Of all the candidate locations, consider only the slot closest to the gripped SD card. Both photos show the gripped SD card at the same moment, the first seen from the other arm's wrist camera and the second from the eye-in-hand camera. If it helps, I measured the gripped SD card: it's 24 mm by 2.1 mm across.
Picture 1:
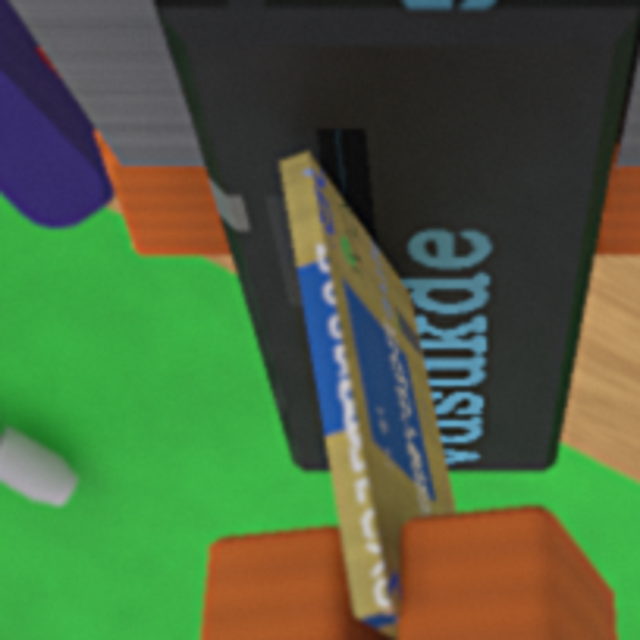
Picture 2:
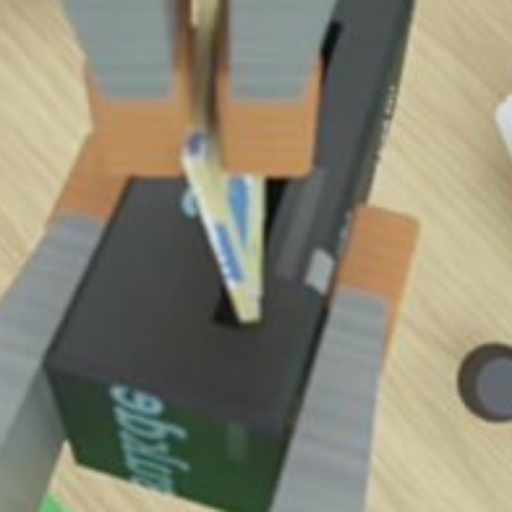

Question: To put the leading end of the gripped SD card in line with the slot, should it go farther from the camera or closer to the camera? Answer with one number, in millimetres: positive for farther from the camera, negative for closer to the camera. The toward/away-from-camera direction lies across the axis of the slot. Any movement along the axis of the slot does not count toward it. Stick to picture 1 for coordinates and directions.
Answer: 0.2

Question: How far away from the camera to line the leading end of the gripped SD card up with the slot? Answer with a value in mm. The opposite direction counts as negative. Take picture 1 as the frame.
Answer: 0.2

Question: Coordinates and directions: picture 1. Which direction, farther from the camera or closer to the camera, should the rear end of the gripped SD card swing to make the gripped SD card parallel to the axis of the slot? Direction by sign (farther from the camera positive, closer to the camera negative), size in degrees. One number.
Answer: 1

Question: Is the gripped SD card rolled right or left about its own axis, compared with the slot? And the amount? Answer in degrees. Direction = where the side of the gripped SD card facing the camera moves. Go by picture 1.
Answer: Left, 16°

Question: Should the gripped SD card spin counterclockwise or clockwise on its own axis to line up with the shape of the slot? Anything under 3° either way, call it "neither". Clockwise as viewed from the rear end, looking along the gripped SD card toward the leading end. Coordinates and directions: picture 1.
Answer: Clockwise

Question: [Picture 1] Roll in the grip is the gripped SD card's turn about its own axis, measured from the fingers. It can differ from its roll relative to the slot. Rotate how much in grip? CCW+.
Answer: +2°

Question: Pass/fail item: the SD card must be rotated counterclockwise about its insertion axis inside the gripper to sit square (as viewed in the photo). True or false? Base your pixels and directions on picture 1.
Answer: True

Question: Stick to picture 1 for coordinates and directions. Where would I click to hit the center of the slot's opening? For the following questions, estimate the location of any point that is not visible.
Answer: (352, 223)

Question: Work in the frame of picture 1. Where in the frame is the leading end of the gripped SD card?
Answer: (351, 232)

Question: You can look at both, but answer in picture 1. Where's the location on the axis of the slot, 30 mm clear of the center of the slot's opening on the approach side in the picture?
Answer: (333, 615)

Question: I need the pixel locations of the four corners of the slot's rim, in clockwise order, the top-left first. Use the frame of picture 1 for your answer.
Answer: (313, 127), (365, 127), (382, 300), (341, 300)

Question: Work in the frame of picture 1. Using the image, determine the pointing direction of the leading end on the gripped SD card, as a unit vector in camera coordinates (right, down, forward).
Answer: [-0.20, -0.84, 0.51]

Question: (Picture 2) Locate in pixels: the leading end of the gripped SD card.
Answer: (253, 238)

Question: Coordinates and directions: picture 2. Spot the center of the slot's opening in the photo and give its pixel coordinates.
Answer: (253, 240)

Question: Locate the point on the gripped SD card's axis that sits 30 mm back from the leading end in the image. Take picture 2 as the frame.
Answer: (203, 81)

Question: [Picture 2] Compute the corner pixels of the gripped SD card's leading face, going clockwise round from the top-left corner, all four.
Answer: (248, 165), (264, 164), (258, 320), (241, 321)

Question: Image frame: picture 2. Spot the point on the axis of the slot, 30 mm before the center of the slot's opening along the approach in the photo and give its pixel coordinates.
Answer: (258, 95)

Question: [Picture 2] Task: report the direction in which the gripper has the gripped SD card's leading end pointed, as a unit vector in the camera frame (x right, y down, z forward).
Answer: [0.18, 0.63, 0.75]

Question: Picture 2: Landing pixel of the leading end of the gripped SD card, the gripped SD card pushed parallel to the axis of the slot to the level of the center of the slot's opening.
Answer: (253, 242)

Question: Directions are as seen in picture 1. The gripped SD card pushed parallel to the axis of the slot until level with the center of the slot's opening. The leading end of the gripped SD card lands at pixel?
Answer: (351, 221)
